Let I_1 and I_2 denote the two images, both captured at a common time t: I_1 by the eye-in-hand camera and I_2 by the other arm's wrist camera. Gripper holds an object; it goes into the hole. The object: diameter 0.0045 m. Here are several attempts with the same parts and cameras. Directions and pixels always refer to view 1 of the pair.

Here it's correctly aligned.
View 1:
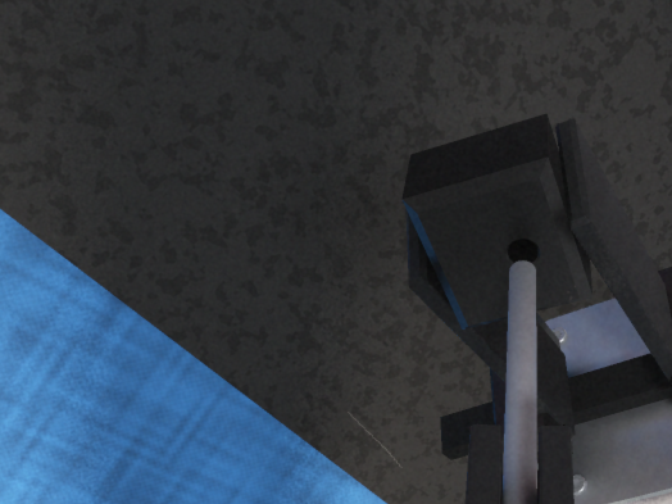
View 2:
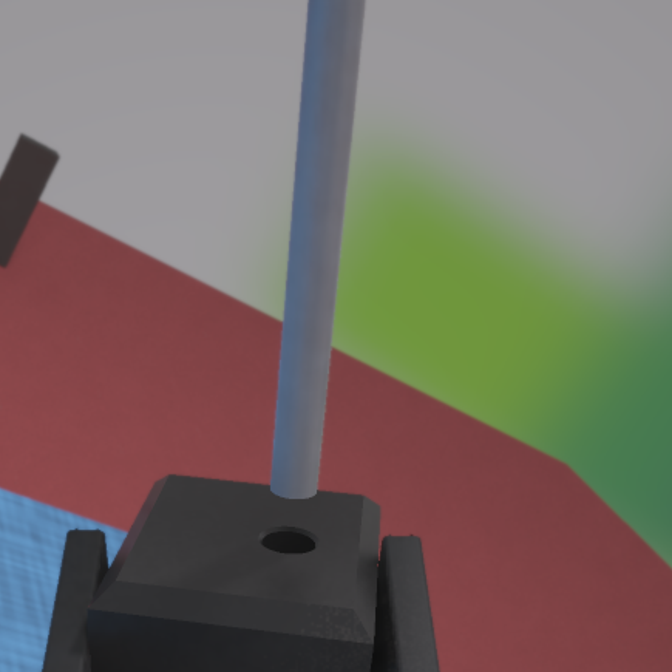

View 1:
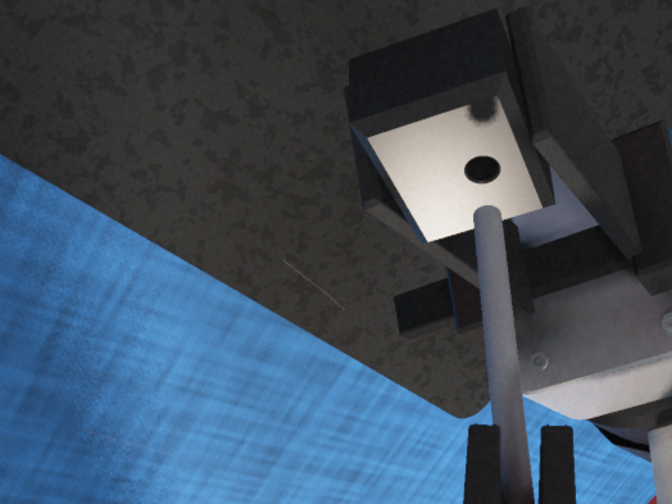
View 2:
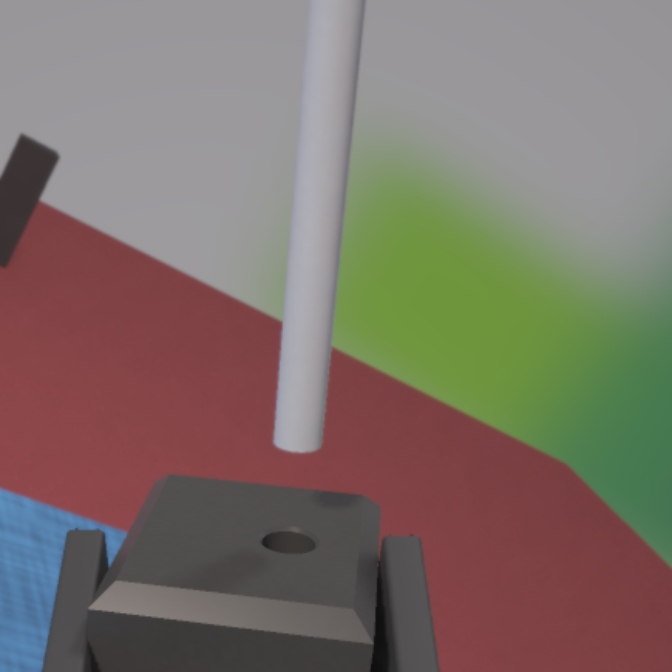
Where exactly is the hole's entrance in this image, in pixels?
[482, 170]
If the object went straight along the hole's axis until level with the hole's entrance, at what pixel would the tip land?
[482, 170]

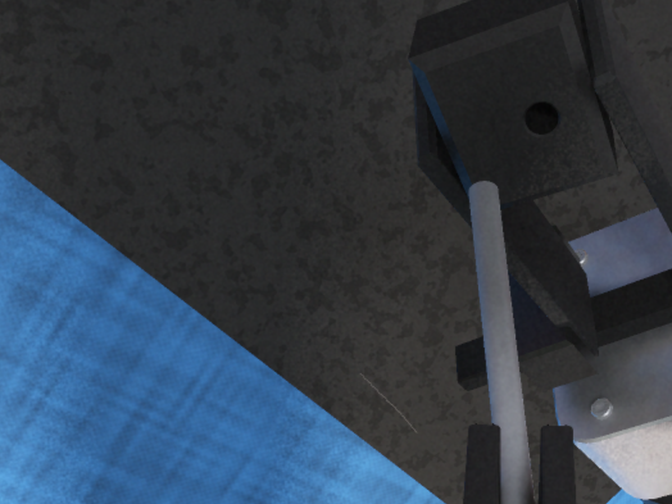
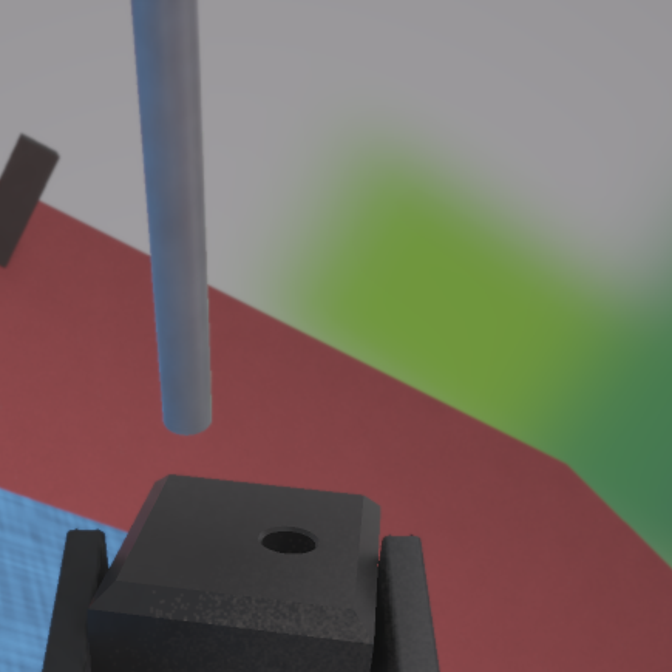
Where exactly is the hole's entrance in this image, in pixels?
[541, 119]
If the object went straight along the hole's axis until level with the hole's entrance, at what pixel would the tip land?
[486, 151]

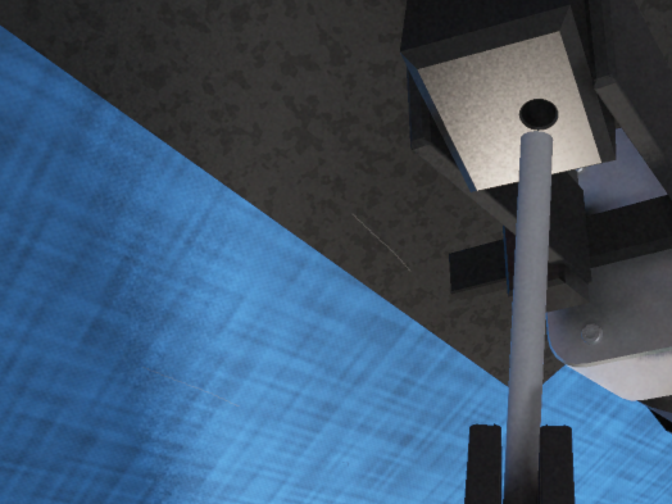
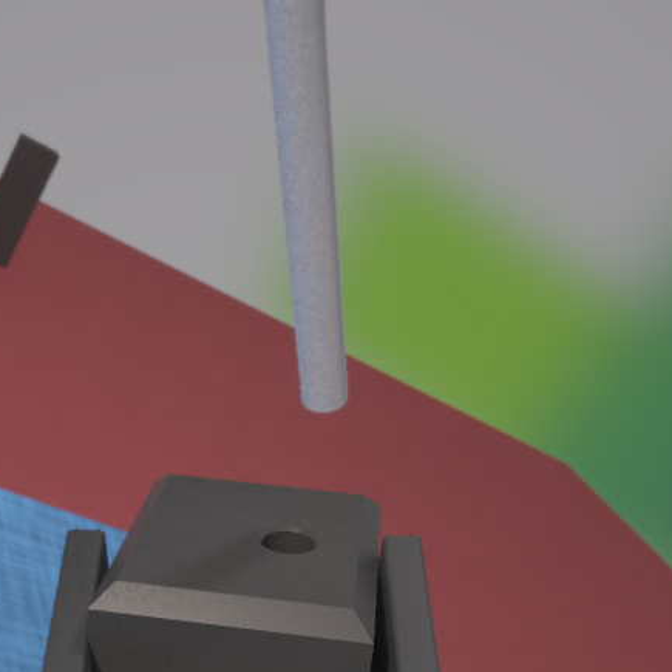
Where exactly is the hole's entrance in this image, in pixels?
[538, 114]
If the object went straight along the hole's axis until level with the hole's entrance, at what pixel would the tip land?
[538, 77]

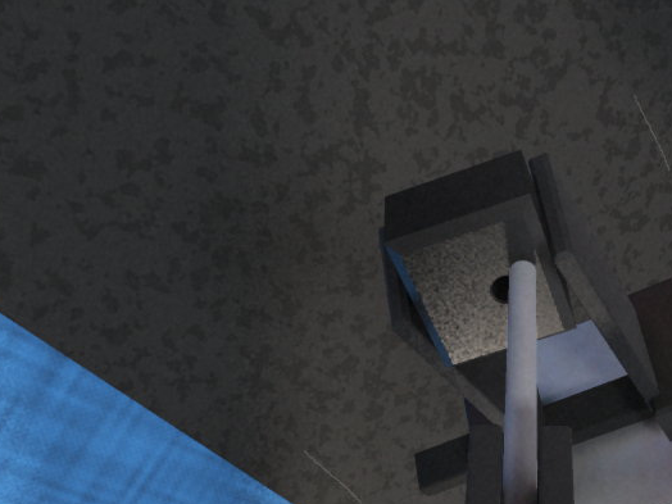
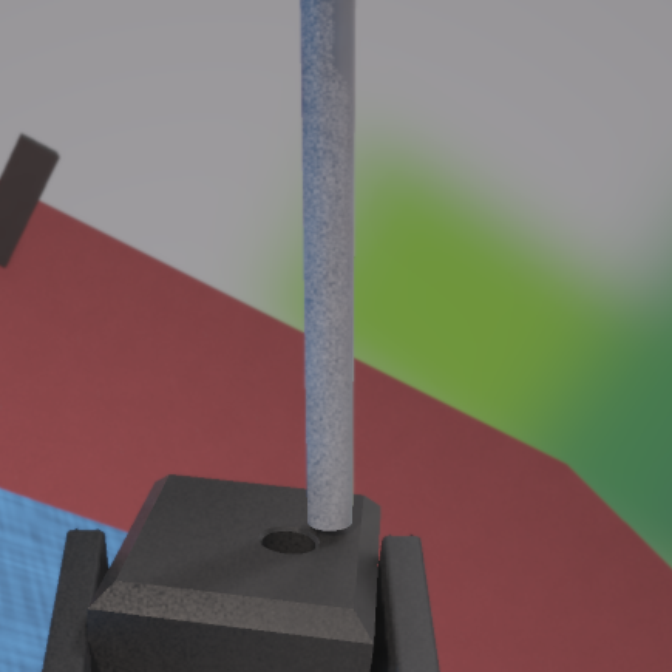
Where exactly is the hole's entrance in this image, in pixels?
[507, 289]
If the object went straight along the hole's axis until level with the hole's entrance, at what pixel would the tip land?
[522, 268]

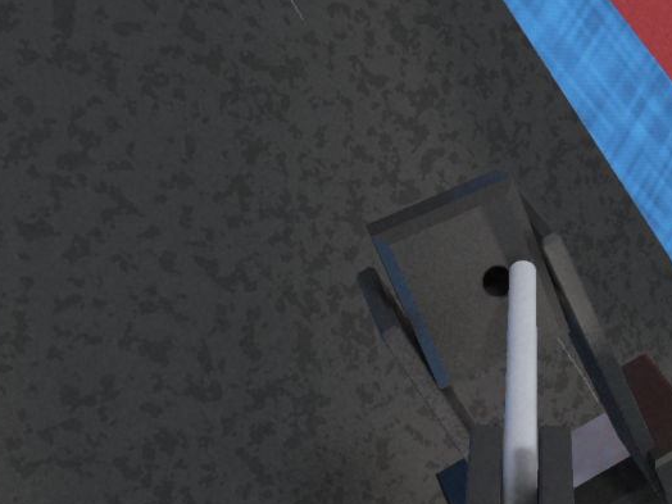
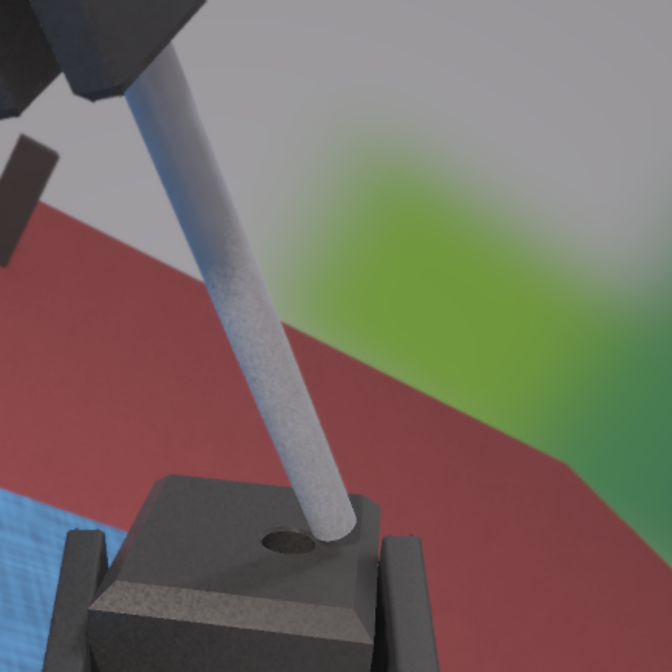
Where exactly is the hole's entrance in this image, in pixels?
[498, 281]
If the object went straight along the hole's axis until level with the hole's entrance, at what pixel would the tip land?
[520, 269]
